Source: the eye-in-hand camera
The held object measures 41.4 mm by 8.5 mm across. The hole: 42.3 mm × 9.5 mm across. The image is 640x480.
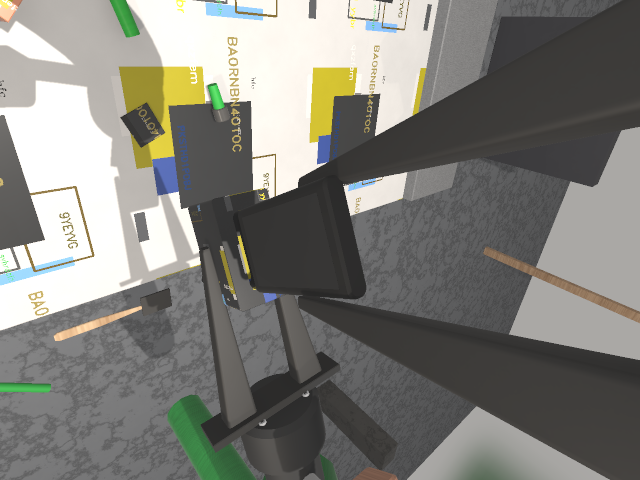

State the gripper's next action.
Tilt the held object's tail end 5° toward the bottom of the picture, pivoting on its leading end. Twist it 2° counterclockwise, as seen from its tail end. Move the held object 4.3 mm to the far side. Then push it straight in.

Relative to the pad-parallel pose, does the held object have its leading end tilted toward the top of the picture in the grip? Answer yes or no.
no

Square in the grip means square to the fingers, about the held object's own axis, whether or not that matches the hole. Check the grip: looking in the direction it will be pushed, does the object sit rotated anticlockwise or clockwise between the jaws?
It sits rotated anticlockwise between the jaws.
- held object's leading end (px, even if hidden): (254, 250)
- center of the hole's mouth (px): (249, 249)
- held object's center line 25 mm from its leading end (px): (278, 247)
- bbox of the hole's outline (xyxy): [231, 208, 267, 291]
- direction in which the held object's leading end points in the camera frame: [-0.56, 0.07, 0.83]
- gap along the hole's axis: 14.7 mm
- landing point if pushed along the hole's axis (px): (242, 250)
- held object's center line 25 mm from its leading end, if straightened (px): (278, 251)
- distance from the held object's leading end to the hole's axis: 4.3 mm
